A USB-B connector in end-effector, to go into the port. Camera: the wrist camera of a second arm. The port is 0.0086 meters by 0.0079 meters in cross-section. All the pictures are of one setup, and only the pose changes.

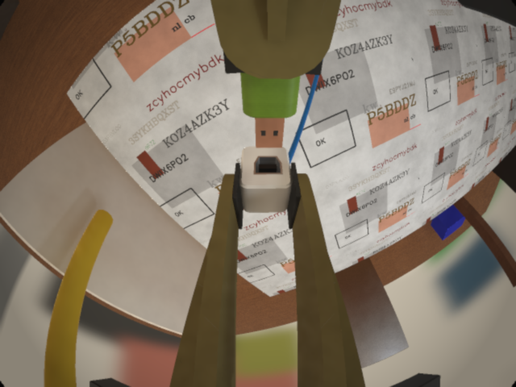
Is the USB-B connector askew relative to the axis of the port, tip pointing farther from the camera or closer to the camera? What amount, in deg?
0°
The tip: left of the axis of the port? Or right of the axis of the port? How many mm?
0.0 mm
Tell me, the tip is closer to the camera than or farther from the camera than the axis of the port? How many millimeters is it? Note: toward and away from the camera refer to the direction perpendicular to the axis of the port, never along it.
0.0 mm
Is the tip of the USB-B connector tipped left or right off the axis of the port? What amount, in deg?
0°
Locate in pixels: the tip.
(268,140)
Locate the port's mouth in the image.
(267,164)
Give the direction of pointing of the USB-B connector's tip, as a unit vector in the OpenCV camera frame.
[0.02, 0.59, 0.80]

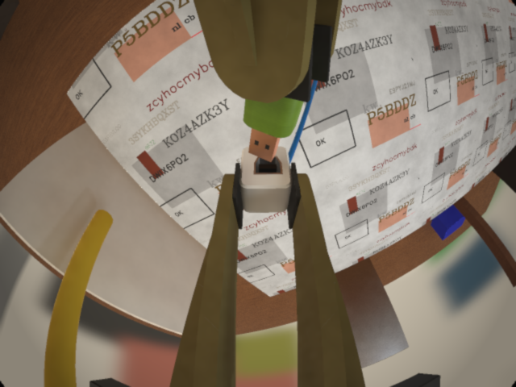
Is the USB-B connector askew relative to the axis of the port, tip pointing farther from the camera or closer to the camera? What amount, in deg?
farther, 3°
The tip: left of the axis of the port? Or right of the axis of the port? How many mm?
left, 1.5 mm
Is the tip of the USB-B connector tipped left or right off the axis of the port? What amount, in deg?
left, 8°
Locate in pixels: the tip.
(263,151)
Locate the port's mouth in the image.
(267,164)
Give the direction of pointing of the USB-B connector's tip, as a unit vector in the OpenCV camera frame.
[-0.13, 0.54, 0.83]

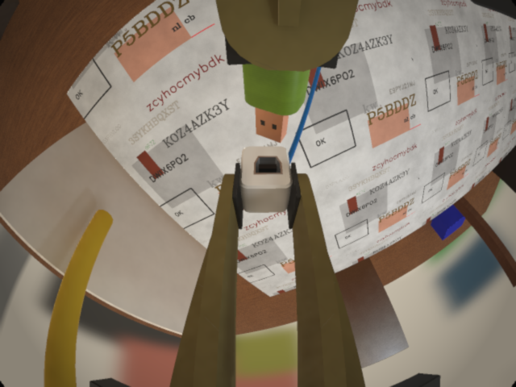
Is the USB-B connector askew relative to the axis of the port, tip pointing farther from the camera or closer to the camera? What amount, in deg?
farther, 9°
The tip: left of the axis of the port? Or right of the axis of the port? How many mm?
right, 1.4 mm
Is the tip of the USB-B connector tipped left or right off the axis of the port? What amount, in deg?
left, 1°
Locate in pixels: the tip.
(273,131)
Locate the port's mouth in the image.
(267,164)
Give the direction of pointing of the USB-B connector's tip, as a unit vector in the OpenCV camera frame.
[0.02, 0.47, 0.88]

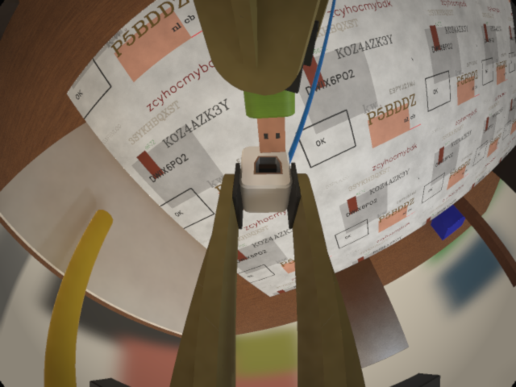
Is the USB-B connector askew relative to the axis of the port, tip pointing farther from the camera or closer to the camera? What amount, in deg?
closer, 15°
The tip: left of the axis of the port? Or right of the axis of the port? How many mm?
right, 1.4 mm
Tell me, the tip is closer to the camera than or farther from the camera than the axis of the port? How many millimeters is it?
farther, 0.2 mm
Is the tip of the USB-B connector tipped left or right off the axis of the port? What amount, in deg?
right, 5°
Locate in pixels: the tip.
(272,147)
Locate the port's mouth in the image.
(267,164)
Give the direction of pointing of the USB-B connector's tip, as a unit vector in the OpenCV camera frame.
[0.08, 0.78, 0.62]
